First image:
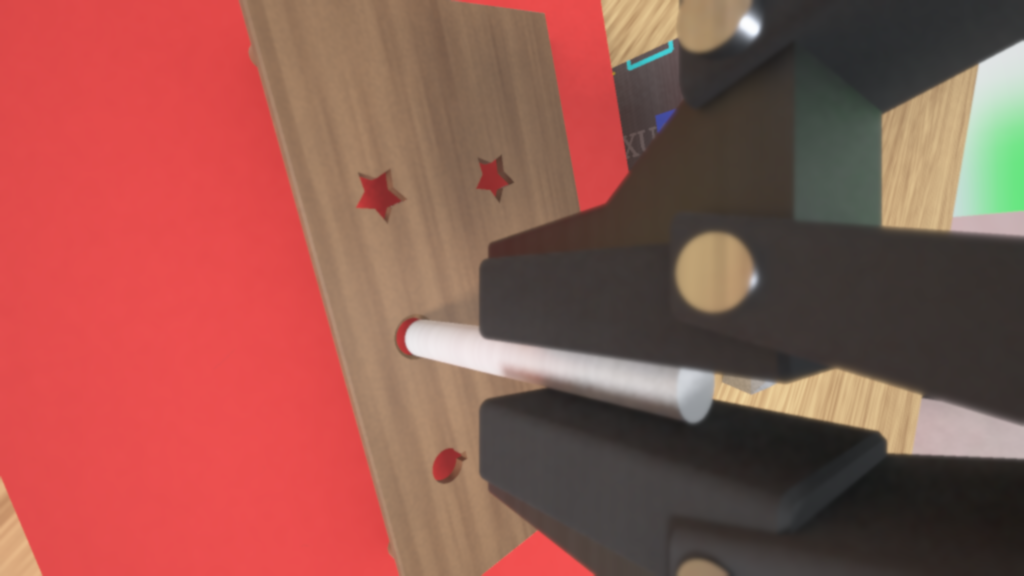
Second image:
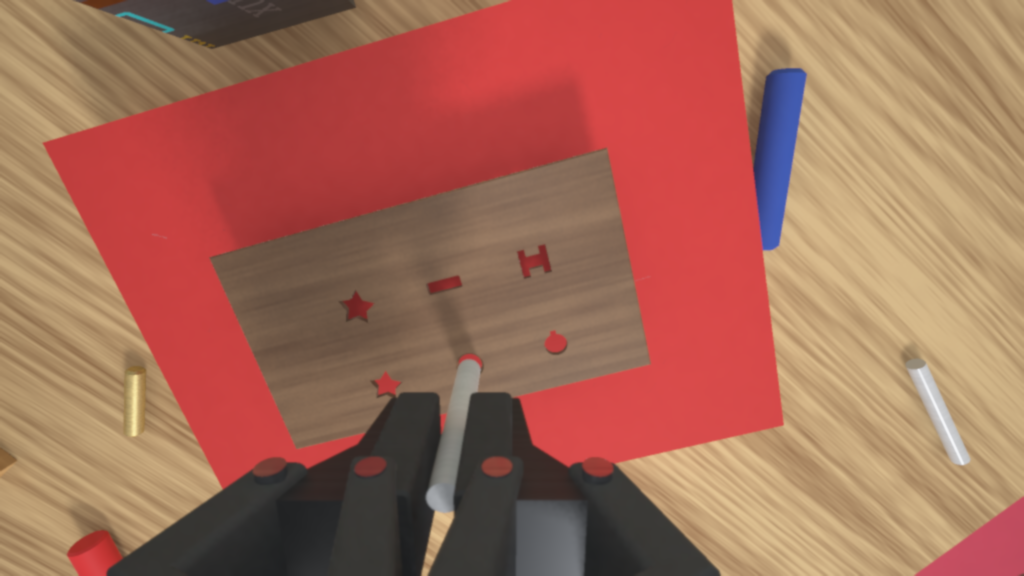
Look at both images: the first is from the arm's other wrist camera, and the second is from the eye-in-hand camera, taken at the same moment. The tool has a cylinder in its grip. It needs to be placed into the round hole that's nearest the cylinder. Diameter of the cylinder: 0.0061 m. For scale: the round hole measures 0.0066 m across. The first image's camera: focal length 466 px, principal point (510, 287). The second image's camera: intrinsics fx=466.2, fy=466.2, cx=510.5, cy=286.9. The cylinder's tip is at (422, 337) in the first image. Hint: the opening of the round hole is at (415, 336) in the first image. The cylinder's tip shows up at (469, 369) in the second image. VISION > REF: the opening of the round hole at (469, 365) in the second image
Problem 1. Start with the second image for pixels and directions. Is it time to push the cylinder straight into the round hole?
Yes. It's lined up and straight, so push it straight in.
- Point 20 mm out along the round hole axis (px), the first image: (482, 348)
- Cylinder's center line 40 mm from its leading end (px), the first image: (607, 370)
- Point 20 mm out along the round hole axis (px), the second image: (462, 402)
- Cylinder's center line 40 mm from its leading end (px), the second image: (451, 462)
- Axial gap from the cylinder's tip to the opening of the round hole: 2.3 mm
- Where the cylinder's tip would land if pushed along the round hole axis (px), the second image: (469, 365)
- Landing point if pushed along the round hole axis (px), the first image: (415, 336)
